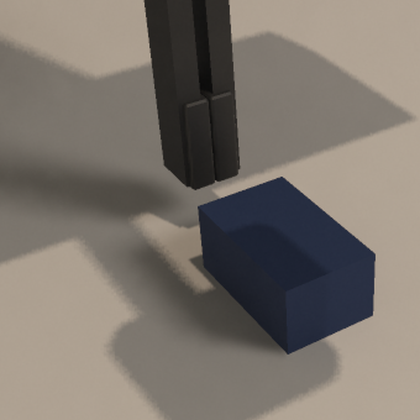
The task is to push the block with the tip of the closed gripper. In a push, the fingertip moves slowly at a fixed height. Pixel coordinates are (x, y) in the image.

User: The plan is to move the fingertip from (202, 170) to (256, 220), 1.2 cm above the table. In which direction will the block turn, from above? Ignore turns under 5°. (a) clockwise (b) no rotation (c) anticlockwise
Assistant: b
